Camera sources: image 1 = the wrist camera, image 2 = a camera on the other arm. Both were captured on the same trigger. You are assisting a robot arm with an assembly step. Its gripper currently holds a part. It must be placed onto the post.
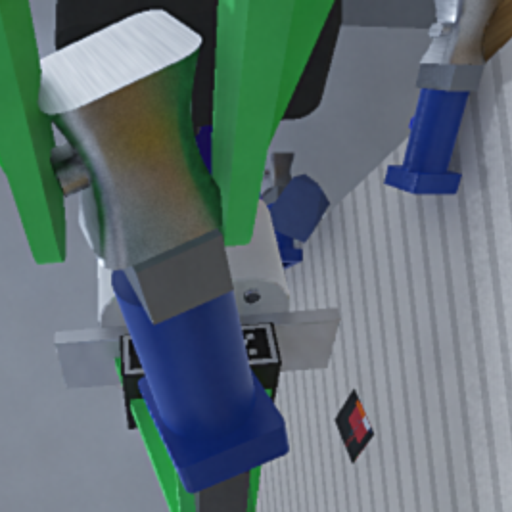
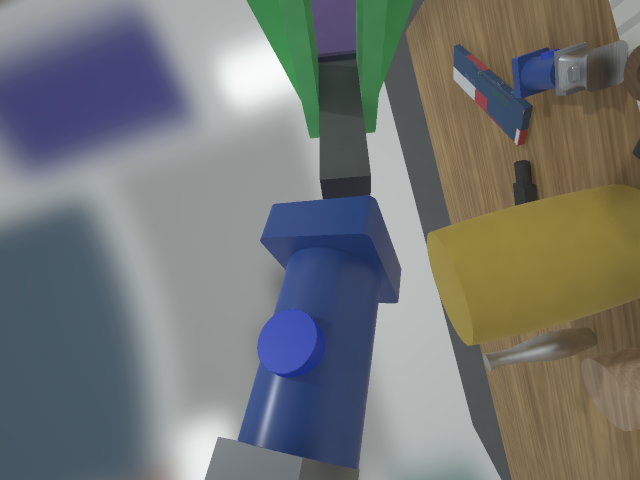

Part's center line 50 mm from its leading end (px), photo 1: (153, 222)
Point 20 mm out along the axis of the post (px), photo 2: (352, 281)
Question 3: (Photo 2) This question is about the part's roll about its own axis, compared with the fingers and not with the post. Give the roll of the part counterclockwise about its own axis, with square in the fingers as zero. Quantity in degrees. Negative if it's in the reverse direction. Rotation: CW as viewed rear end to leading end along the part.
15.0
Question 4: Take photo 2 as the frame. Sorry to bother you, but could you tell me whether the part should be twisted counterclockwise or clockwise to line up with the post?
Clockwise
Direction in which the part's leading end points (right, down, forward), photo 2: [0.20, -0.83, 0.52]
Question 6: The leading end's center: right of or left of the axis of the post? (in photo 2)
Left
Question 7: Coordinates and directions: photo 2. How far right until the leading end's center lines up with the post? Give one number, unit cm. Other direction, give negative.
0.2
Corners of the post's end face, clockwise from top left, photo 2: (319, 179), (371, 175), (370, 223), (327, 226)
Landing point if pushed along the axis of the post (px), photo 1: (213, 453)
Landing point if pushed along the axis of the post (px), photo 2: (339, 210)
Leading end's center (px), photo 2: (341, 239)
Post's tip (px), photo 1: (220, 444)
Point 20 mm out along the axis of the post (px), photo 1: (223, 378)
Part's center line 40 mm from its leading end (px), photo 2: (300, 442)
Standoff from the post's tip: 0.8 cm
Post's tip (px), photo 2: (347, 203)
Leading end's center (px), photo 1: (214, 428)
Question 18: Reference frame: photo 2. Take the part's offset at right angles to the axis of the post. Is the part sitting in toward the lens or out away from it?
out
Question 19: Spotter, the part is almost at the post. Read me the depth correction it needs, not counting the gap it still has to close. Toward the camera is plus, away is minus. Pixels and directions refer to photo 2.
+3 mm
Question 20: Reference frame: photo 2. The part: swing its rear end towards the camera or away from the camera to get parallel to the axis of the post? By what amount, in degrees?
Towards, 0.9°
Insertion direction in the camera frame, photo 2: [-0.01, -0.83, 0.56]
